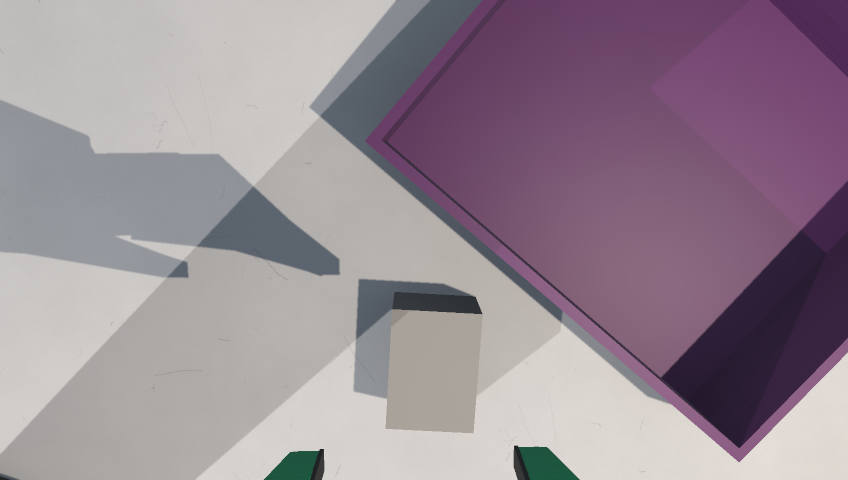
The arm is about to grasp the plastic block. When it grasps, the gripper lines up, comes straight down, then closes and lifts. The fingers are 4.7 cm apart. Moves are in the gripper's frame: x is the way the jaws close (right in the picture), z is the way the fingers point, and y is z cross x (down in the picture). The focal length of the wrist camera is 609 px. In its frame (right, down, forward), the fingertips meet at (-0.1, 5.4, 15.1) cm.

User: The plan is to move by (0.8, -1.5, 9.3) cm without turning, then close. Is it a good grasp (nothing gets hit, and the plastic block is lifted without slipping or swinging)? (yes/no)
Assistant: no
